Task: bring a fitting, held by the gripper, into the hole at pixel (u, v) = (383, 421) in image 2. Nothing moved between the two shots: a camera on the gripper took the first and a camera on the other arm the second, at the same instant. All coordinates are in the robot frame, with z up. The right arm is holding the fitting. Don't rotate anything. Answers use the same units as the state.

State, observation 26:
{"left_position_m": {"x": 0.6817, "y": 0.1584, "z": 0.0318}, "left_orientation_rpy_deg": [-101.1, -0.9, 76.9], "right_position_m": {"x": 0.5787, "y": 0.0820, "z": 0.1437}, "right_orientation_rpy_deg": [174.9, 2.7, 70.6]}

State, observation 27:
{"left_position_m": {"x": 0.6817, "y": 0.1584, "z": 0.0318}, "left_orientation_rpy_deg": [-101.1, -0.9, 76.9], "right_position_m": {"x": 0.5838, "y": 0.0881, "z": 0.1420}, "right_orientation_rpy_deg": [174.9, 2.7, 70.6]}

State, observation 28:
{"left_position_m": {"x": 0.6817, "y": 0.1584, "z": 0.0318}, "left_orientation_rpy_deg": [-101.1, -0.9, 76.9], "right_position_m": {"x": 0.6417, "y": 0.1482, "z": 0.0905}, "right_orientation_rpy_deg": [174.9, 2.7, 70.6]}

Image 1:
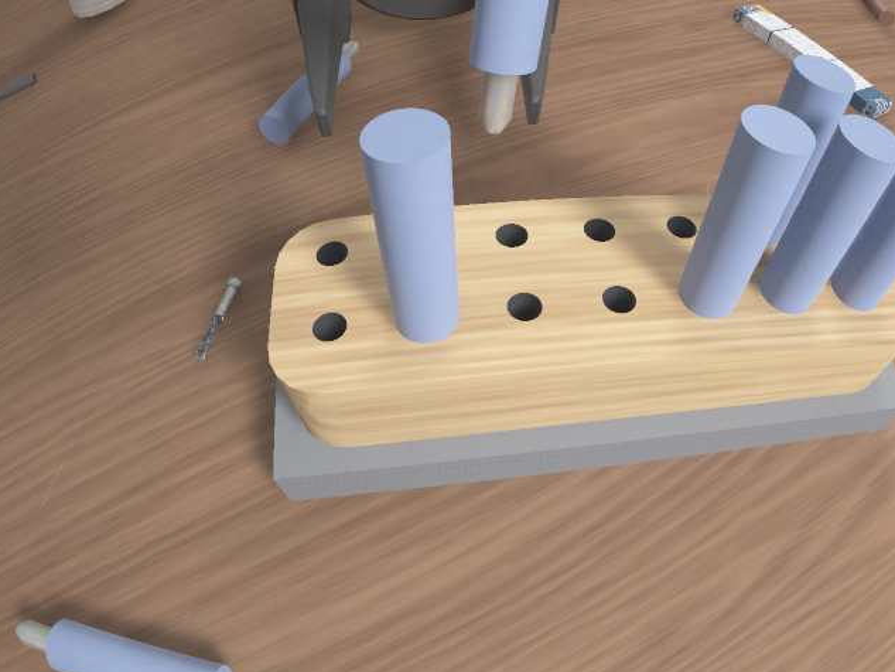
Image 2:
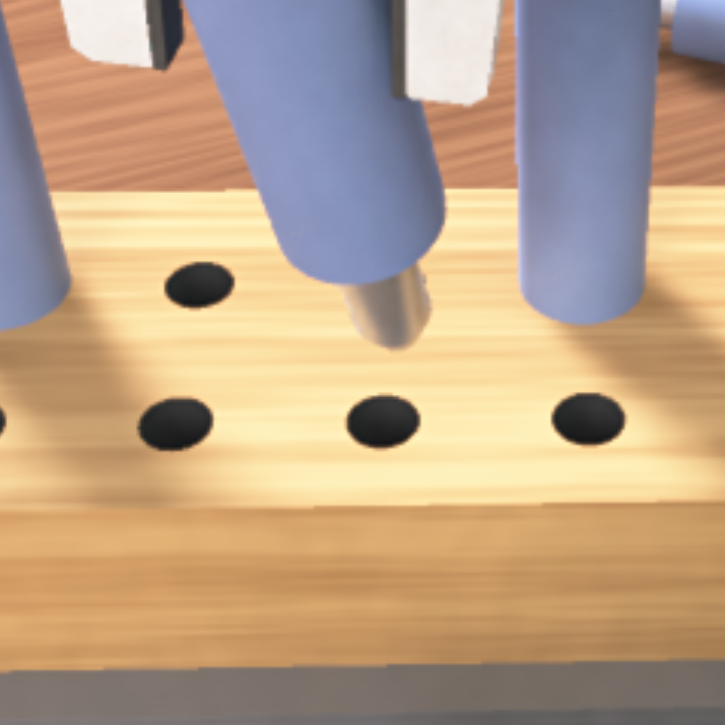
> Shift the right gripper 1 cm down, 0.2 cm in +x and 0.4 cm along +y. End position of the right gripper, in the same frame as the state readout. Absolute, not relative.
{"x": 0.6437, "y": 0.1522, "z": 0.0805}
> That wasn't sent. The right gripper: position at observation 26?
{"x": 0.5787, "y": 0.0820, "z": 0.1437}
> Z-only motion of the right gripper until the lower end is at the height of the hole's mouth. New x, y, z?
{"x": 0.6417, "y": 0.1482, "z": 0.0694}
